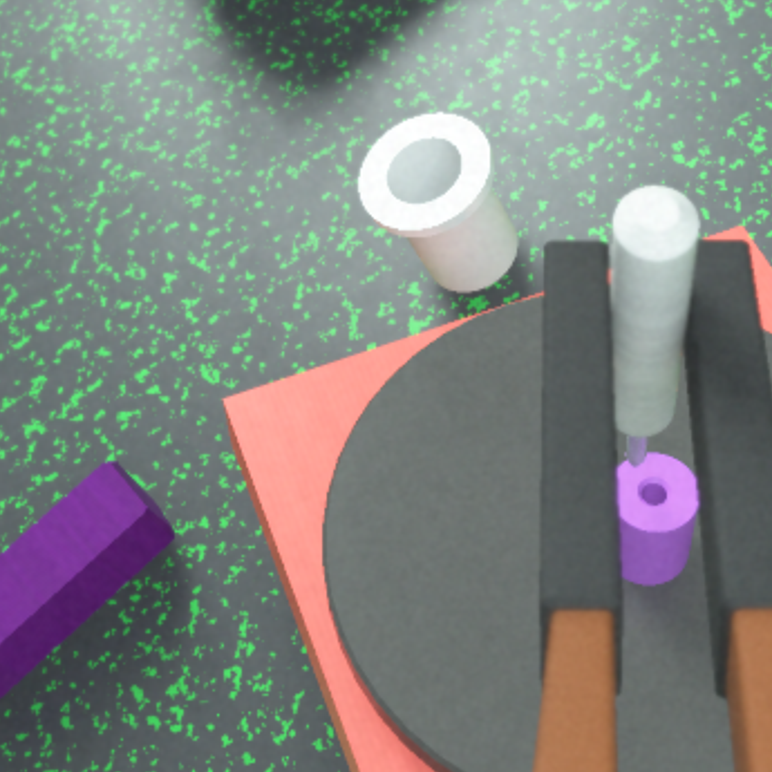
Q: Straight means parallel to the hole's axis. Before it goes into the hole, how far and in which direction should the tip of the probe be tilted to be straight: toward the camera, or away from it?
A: 11° toward the camera
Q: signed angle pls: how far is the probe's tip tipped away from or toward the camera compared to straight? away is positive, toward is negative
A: +11°
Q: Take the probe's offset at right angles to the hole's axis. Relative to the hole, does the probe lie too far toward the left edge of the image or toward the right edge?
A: It lies too far toward the left edge.
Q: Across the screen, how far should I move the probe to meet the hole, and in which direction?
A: 2.5 mm to the right
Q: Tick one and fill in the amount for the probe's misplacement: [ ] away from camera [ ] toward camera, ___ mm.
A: Away from camera, 1.1 mm
